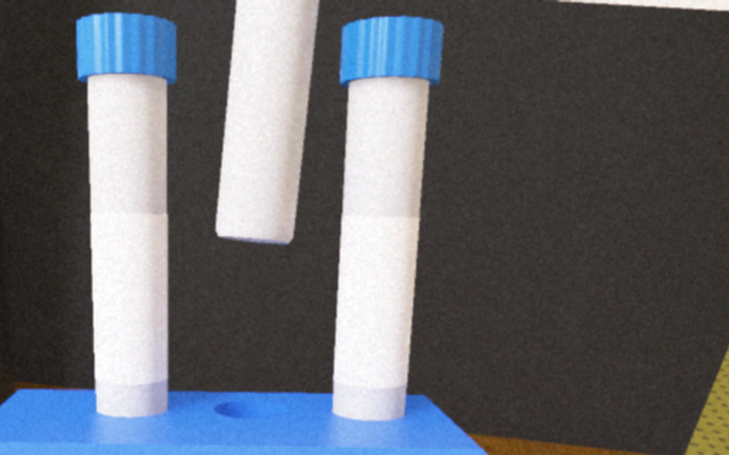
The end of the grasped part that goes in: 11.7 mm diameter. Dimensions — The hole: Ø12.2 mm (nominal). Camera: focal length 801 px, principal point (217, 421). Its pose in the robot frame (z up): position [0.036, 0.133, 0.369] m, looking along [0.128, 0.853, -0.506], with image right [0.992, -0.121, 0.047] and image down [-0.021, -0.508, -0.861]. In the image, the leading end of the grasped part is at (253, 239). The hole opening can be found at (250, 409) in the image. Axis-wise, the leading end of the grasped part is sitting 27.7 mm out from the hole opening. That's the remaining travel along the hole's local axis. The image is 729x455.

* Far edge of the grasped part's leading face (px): (253, 241)
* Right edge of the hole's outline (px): (286, 410)
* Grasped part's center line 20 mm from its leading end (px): (267, 101)
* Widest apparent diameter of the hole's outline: 73 px
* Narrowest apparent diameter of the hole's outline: 18 px
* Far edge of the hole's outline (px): (250, 400)
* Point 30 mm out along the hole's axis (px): (254, 223)
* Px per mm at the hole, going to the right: 6.0
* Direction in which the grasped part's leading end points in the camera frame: [-0.10, 0.98, 0.17]
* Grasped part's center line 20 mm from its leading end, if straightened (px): (257, 98)
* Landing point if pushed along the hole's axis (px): (249, 416)

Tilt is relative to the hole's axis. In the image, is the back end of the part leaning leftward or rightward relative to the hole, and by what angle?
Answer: Rightward, 5°

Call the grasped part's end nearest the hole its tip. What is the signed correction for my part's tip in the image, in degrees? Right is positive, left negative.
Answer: 5°

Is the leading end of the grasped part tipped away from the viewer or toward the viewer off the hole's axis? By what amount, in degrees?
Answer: 5° toward

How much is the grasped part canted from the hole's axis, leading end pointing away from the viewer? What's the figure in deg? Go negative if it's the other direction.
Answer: -5

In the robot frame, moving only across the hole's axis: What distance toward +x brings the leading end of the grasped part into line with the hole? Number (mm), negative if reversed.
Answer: 0.9

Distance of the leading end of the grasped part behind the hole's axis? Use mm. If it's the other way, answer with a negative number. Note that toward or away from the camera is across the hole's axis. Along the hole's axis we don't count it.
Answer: -5.0

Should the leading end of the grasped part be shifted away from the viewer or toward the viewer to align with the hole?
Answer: Away

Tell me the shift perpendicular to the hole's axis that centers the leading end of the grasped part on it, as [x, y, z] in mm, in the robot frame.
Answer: [0.9, 4.7, -1.3]

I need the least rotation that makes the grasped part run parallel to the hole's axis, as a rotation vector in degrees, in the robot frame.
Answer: [4, -5, 1]
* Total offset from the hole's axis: 5.0 mm
